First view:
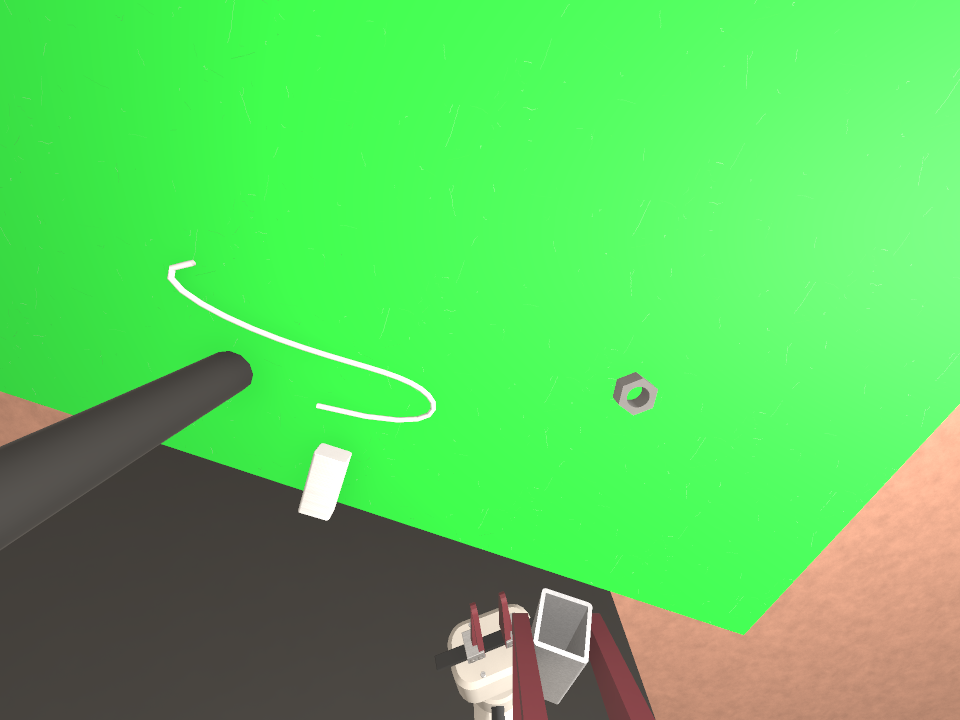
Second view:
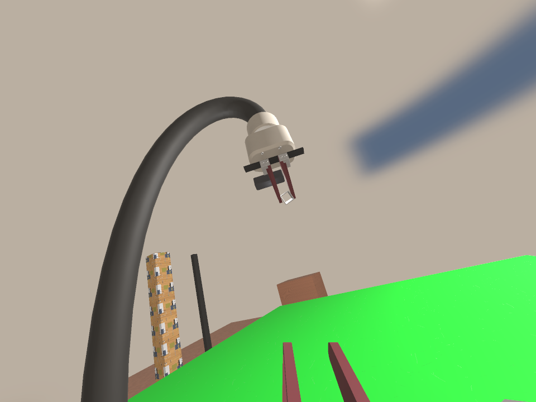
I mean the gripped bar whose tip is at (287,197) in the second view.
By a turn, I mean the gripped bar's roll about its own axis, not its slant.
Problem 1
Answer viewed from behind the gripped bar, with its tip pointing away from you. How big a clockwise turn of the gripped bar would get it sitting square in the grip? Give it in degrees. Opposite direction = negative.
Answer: -17

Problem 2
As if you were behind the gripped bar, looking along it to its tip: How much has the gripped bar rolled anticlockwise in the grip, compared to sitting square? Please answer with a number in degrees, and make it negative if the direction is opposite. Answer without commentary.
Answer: -17

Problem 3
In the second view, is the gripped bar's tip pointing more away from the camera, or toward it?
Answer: toward

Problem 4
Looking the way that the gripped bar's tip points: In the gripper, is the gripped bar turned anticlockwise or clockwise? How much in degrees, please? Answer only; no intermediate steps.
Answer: 17° clockwise

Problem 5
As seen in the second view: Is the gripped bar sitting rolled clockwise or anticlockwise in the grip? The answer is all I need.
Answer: anticlockwise
